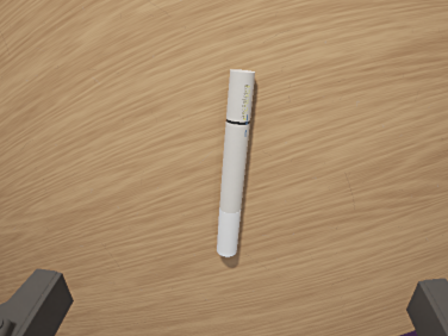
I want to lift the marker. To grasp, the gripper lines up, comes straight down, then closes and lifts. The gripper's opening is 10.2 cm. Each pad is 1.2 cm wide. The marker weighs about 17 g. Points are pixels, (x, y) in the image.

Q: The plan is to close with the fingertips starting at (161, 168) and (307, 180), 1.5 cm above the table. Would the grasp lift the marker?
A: No.
